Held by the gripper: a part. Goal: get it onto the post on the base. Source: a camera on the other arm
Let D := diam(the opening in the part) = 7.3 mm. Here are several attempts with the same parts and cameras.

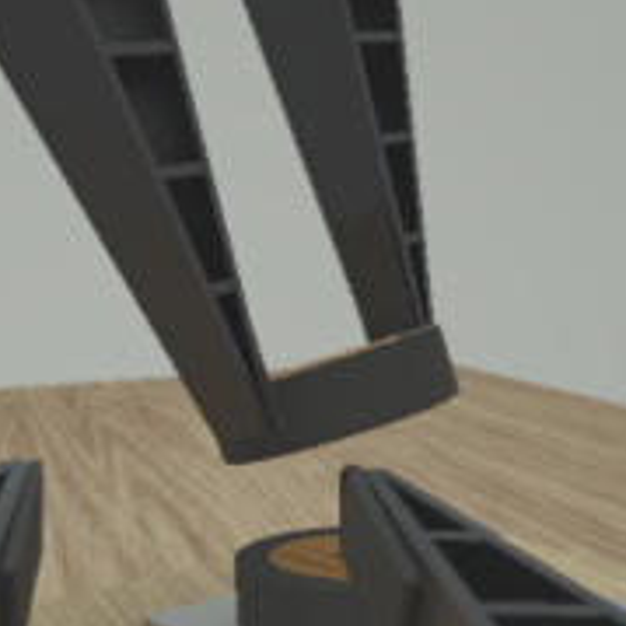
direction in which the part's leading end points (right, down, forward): [0.31, 0.95, 0.07]

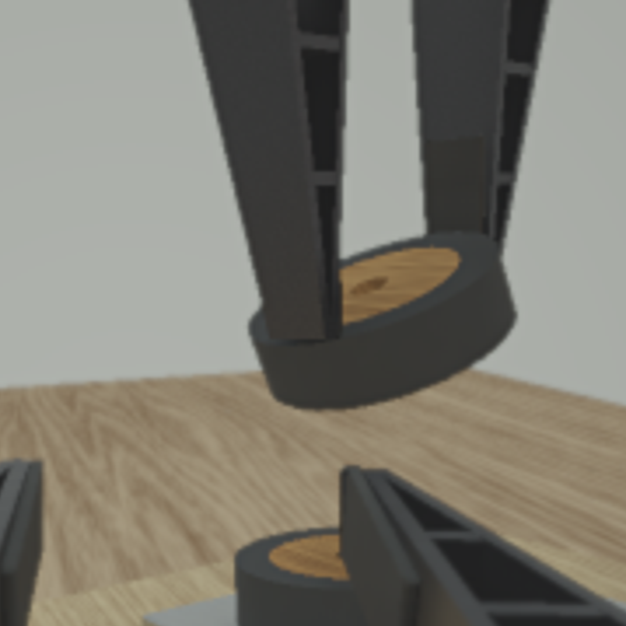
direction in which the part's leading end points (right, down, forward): [0.37, 0.85, 0.38]

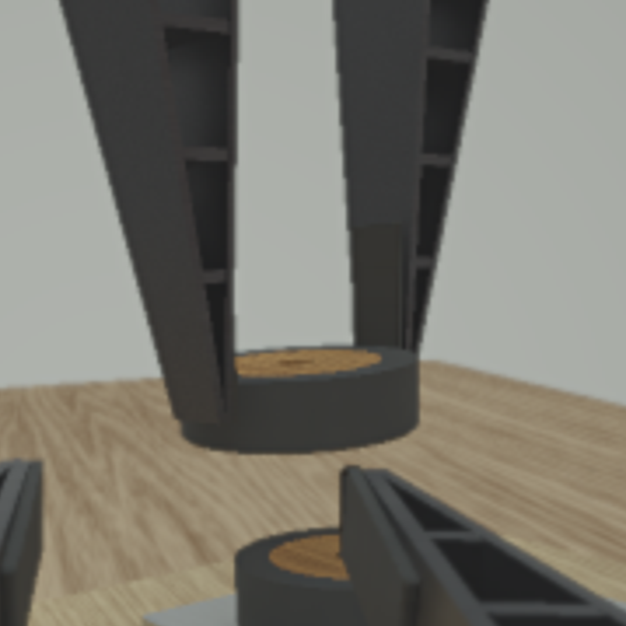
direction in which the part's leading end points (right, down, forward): [0.07, 0.97, 0.23]

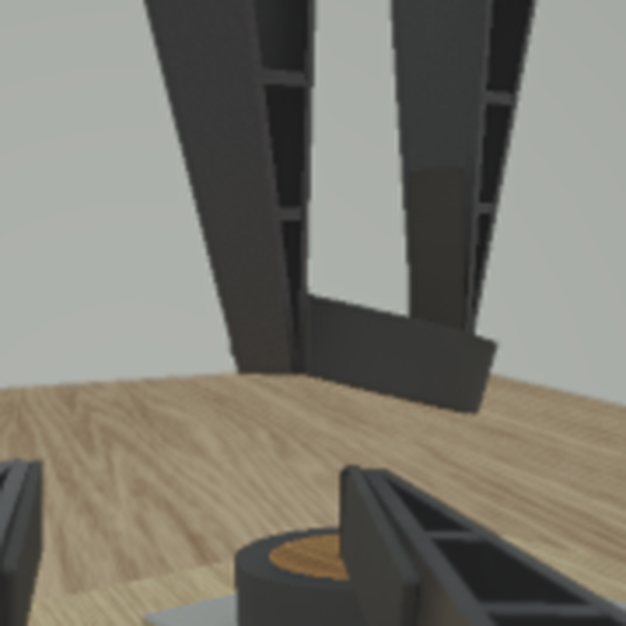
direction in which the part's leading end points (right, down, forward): [-0.23, 0.96, 0.14]

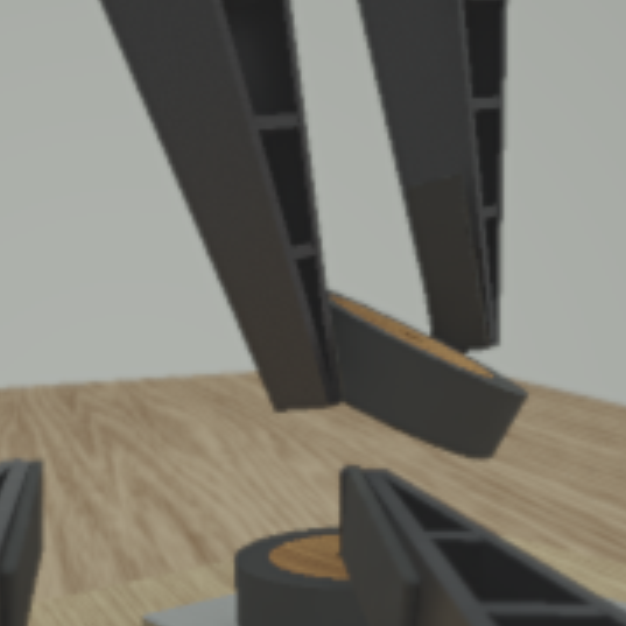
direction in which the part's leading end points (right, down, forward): [-0.42, 0.86, 0.28]

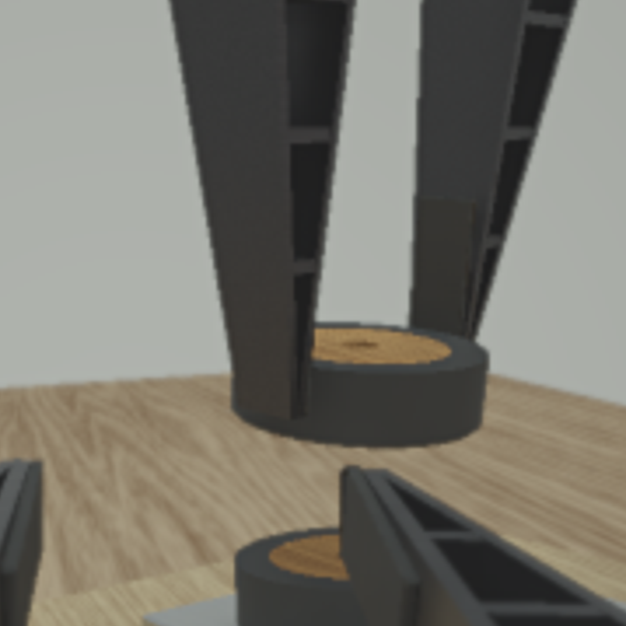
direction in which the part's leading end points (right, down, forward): [-0.02, 0.95, 0.31]

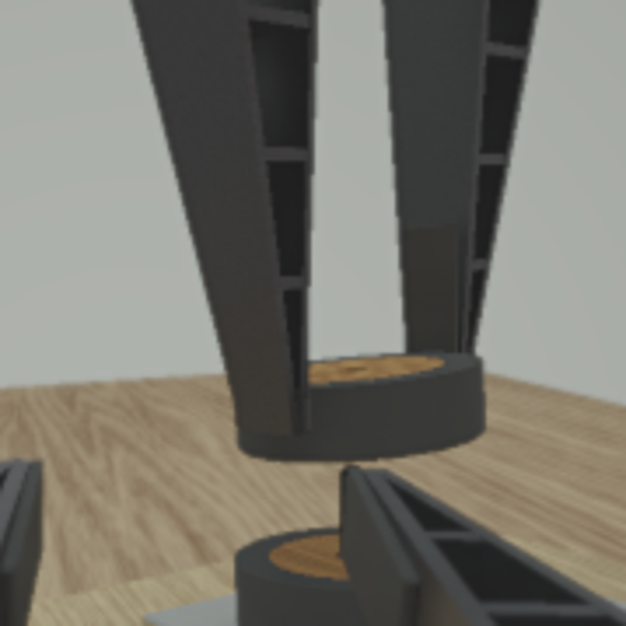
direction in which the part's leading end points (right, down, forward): [0.11, 0.98, 0.19]

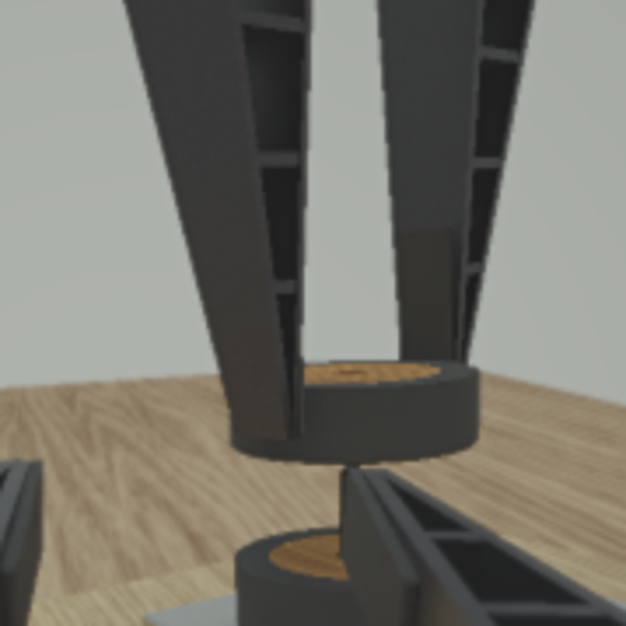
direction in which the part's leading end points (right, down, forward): [0.05, 0.98, 0.20]
